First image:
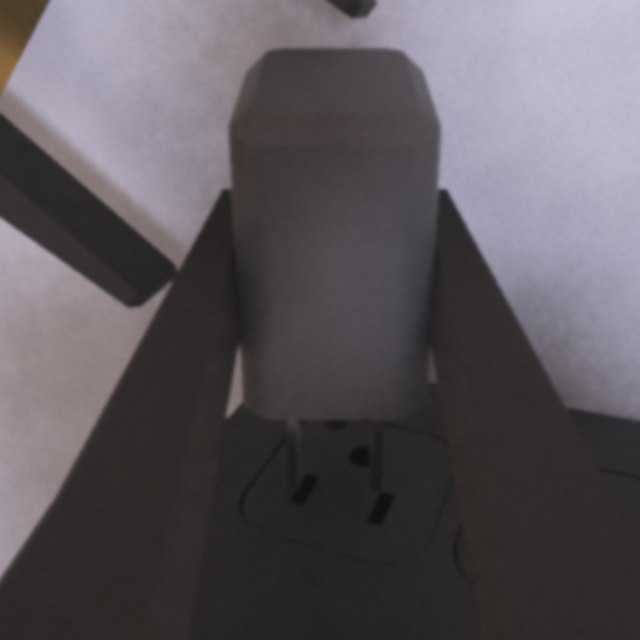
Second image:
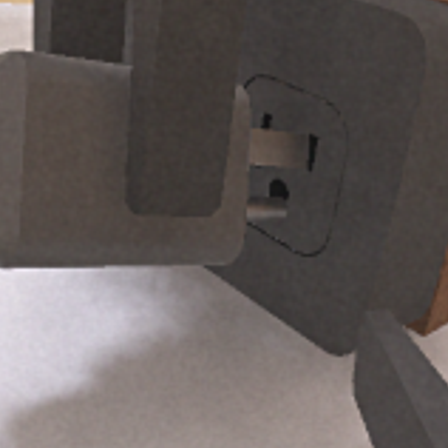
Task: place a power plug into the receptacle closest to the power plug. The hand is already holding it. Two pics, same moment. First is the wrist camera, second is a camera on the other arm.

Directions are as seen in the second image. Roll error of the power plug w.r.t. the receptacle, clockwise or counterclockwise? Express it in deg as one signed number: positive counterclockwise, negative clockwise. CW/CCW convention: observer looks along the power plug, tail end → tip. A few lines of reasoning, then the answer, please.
Across its tip, its midline runs from x=279, y=221 to x=284, y=136
Matched to the receptacle, that would run from x=269, y=217 to x=294, y=139
So it's rolled about 21° counterclockwise
Final answer: 21
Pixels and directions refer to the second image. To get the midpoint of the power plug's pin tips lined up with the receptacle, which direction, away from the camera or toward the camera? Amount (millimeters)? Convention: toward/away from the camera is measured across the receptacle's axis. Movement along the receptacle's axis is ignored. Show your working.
The second image: tip at x=282, y=178, receptacle at x=283, y=165
The first image: tip at x=334, y=449, receptacle at x=353, y=478
Let g be the gap along the axis, d the offset away from the second image's camera, and s the offset downward in the second image
s ≈ 2.5 mm
In the second image it looks 0.8 mm out along the axis: 0.7 g + 0.71 d - 0.01 s = 0.8
In the first image it looks -3.0 mm across the axis (right is positive): 0.98 d - 0.19 s = -3.0
Solving: g = 3.8 mm, d = -2.6 mm
Final answer: Away, 2.6 mm
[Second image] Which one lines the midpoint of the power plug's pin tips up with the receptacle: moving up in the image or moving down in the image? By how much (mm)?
Up, 2.5 mm
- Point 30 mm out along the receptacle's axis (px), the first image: x=351, y=301
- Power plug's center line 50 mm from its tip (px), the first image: x=334, y=175
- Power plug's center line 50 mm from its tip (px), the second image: x=53, y=163
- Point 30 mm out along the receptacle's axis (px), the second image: x=165, y=191
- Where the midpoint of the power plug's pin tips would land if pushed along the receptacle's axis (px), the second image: x=295, y=175
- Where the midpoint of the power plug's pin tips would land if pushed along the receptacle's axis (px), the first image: x=335, y=470
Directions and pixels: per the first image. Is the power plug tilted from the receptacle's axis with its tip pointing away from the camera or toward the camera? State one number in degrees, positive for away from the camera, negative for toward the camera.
12
